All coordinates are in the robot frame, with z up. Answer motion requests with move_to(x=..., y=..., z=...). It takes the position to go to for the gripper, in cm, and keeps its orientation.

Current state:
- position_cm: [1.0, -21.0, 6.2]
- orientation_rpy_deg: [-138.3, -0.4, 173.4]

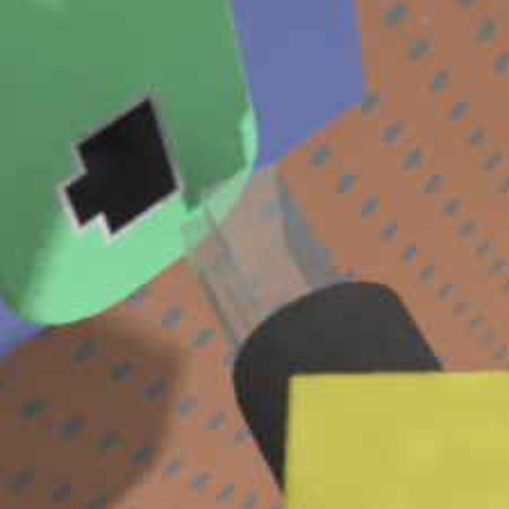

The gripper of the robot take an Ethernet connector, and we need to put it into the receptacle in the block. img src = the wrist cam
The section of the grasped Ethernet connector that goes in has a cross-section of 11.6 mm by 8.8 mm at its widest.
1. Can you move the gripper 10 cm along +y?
move_to(x=1.0, y=-11.0, z=6.2)
